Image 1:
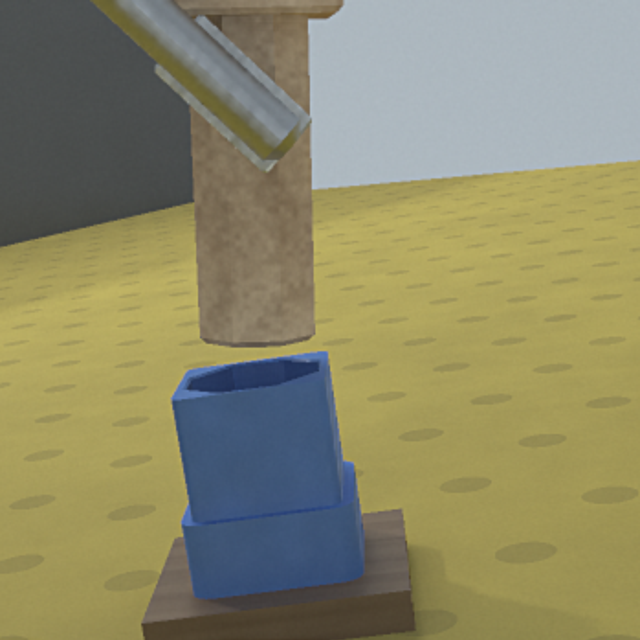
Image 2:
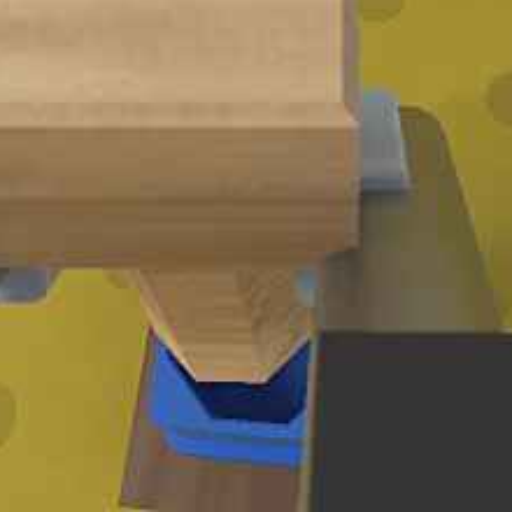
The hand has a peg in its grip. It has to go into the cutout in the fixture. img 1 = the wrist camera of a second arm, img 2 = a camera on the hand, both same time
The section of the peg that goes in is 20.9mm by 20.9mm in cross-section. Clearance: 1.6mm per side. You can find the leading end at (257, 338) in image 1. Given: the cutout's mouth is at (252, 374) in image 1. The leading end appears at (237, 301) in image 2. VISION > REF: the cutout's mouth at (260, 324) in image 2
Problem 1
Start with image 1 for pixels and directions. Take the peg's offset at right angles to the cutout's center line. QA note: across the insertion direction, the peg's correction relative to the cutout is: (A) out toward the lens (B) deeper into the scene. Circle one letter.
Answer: A
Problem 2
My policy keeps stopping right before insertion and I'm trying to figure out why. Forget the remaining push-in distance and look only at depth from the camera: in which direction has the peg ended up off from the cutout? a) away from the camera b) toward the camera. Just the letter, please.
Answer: a
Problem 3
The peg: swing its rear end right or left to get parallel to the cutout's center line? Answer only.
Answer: left
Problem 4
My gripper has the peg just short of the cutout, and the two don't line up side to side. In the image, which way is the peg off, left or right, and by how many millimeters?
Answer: Right, 2.0 mm
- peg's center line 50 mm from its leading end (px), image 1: (248, 56)
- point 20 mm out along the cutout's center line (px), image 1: (235, 266)
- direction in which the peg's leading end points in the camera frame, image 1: [0.02, 0.97, 0.25]
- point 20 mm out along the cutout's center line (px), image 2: (245, 295)
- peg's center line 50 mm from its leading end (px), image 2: (186, 127)
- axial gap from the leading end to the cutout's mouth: 6.1 mm
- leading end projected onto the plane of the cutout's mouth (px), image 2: (242, 310)
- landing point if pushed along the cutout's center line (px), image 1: (262, 370)
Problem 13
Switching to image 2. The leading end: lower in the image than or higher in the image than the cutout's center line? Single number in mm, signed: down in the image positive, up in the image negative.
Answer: -1.9
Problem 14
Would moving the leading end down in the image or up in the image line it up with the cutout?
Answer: down
